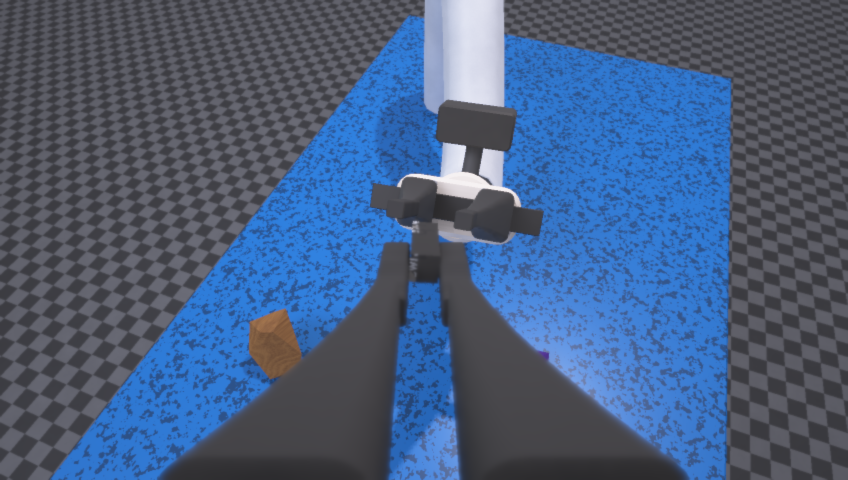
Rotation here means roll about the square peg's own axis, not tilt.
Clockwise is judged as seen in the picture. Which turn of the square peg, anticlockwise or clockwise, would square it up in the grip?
Anticlockwise
